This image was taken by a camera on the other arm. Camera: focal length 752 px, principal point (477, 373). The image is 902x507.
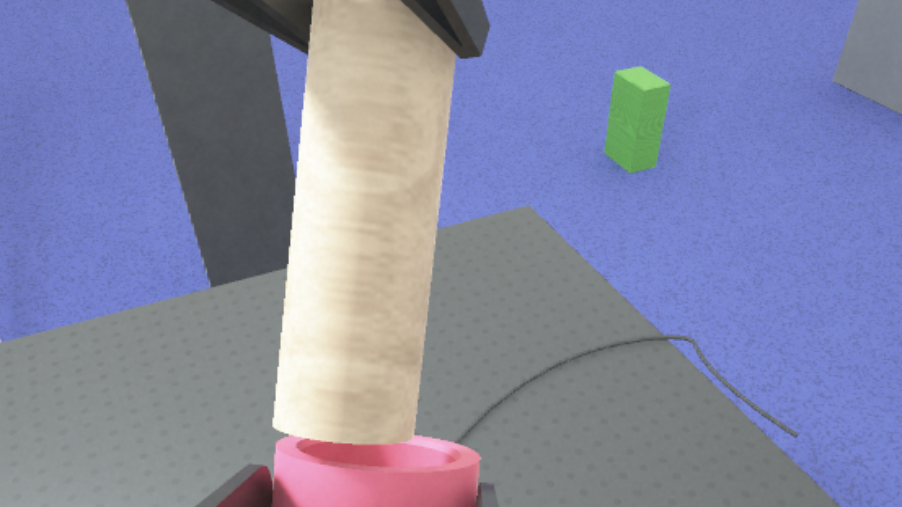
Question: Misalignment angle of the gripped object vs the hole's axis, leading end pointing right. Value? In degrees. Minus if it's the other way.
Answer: -2
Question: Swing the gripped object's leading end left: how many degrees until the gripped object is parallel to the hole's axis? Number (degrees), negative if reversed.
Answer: -2
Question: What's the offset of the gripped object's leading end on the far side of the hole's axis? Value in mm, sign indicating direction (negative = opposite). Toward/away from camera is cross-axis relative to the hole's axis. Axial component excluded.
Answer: -7.4
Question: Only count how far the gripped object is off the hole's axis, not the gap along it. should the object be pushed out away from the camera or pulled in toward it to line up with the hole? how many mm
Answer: pushed out away from the camera, 7.4 mm
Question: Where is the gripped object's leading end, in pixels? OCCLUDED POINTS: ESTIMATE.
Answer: (344, 429)
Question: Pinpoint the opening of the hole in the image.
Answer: (379, 449)
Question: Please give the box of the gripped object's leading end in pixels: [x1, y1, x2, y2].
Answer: [273, 417, 413, 444]
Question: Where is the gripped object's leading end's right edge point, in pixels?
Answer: (413, 436)
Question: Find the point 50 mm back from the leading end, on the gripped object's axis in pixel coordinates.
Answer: (375, 133)
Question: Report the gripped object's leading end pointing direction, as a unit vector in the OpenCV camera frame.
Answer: [-0.12, 0.99, 0.08]
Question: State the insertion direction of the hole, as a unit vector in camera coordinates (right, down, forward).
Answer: [-0.09, 0.99, 0.08]
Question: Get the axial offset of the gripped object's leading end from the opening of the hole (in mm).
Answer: 4.4 mm
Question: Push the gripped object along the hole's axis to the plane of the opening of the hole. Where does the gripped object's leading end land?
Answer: (342, 455)
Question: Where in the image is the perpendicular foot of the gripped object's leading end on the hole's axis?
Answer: (381, 425)
